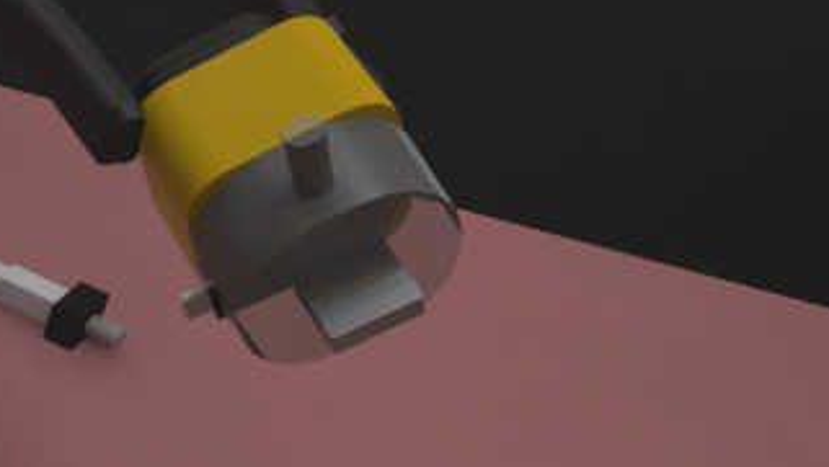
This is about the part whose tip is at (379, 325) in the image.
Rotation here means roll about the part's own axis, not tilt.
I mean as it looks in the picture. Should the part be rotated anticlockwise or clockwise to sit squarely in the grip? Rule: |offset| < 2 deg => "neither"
Clockwise

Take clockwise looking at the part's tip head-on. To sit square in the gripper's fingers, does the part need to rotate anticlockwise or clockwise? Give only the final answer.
Clockwise

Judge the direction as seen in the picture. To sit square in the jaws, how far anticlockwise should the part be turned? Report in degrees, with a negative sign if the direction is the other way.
-31.4
